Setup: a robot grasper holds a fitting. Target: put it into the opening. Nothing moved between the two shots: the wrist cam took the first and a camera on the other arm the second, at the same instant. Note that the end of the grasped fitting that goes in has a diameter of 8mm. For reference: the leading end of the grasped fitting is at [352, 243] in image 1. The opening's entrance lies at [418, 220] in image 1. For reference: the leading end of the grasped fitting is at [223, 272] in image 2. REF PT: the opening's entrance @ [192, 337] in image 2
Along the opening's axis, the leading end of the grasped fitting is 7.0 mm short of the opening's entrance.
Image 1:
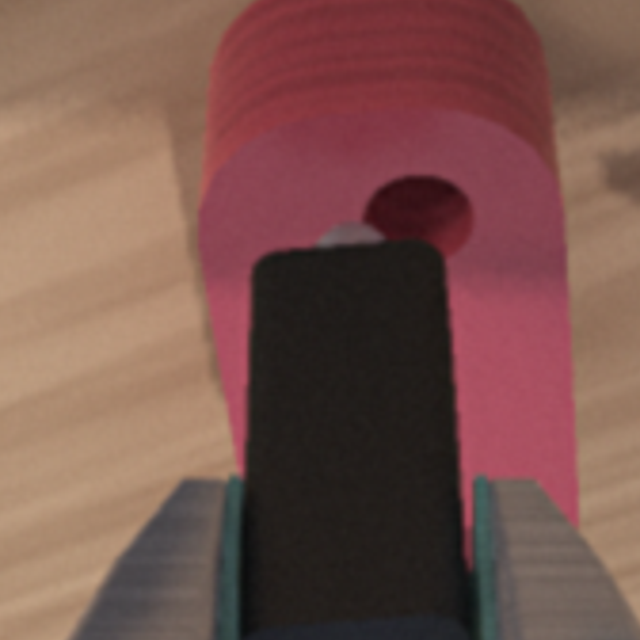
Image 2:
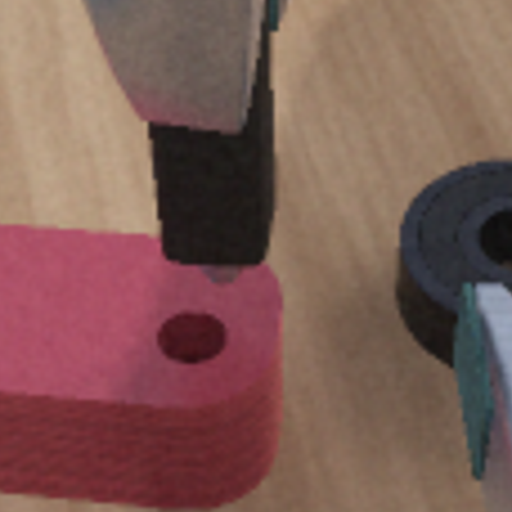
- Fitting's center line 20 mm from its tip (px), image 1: [354, 417]
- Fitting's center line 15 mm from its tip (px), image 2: [217, 182]
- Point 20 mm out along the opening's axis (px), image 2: [184, 221]
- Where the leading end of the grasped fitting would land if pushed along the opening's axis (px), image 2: [225, 310]
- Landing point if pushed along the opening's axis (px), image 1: [351, 189]
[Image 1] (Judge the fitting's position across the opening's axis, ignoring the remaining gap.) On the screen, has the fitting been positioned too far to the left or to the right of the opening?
It has been positioned too far to the left.
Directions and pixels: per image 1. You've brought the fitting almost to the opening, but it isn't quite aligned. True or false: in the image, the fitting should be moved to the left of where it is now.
False
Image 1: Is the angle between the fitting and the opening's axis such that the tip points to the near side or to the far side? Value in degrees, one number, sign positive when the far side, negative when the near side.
-1
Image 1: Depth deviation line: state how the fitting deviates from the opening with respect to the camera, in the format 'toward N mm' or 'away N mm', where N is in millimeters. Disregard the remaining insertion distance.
toward 3 mm
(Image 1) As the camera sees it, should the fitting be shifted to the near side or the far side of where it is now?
the far side
